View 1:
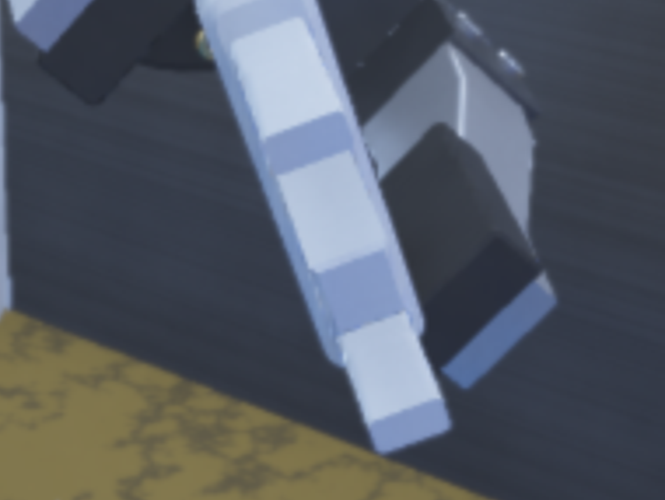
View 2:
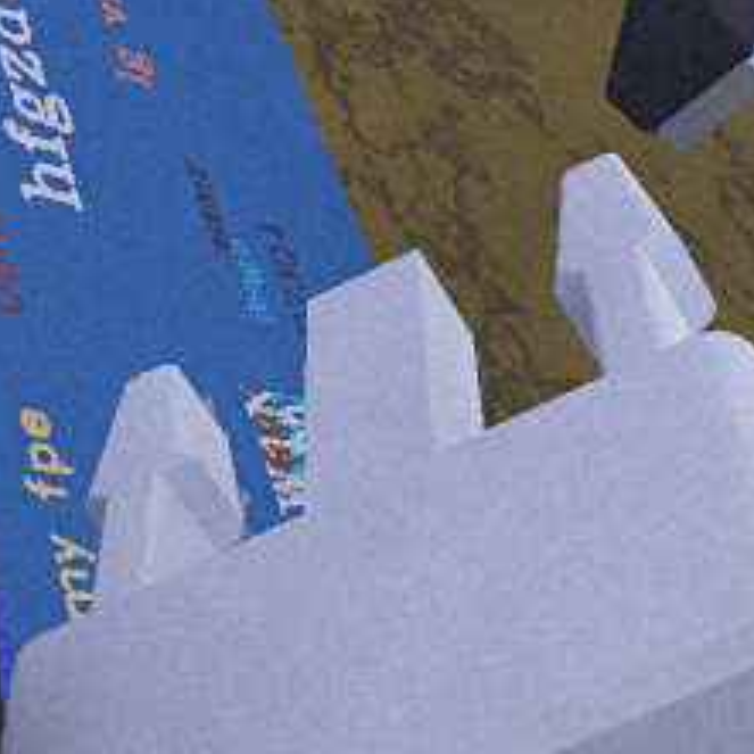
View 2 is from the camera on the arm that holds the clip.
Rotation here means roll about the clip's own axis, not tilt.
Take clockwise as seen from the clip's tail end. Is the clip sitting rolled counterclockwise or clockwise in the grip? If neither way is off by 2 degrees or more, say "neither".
Counterclockwise

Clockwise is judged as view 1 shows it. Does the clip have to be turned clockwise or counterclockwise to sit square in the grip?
Counterclockwise
